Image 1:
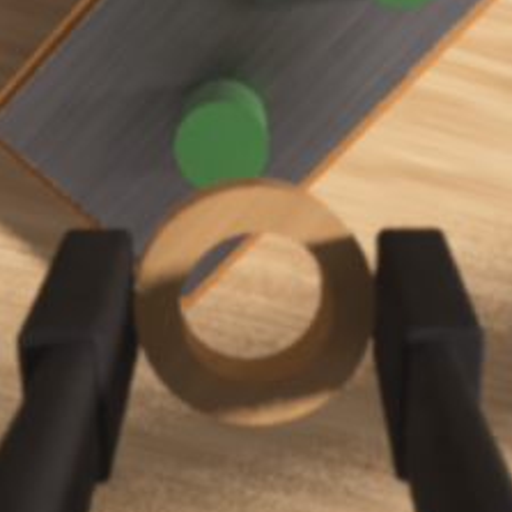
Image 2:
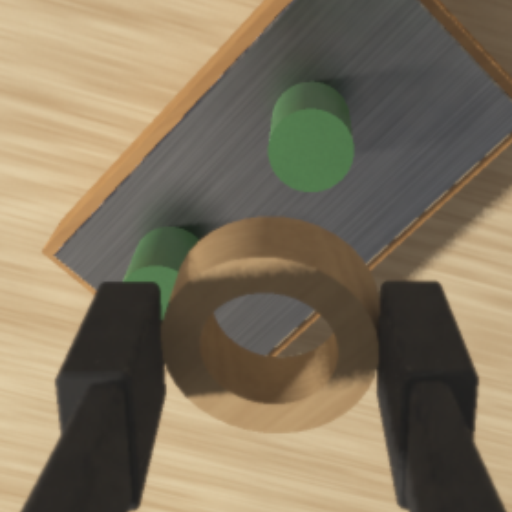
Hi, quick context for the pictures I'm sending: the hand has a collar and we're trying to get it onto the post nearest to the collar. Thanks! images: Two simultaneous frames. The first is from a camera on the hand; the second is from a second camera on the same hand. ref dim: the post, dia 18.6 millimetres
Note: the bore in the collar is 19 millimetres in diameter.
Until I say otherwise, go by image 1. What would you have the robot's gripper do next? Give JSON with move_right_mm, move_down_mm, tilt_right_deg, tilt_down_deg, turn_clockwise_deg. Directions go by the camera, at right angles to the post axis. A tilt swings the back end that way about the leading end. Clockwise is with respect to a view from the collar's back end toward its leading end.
{"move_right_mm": -5.0, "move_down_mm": -0.4, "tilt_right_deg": -4, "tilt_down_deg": 8, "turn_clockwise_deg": 0}
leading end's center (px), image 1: (250, 289)
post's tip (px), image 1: (221, 148)
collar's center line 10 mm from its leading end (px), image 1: (256, 306)
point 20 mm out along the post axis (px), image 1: (219, 174)
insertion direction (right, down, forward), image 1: [-0.03, -0.34, 0.94]
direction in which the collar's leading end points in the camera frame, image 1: [-0.10, -0.19, 0.98]
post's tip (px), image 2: (310, 151)
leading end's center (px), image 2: (276, 305)
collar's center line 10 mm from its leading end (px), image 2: (269, 346)
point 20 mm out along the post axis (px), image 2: (310, 181)
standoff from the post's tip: 76.8 mm
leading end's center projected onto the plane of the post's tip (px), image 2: (287, 149)
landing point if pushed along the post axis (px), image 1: (246, 150)

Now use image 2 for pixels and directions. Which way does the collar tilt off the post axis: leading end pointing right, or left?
right

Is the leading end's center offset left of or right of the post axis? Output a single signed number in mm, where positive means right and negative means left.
-5.0

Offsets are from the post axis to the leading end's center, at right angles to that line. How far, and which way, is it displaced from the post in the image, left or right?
5.0 mm left
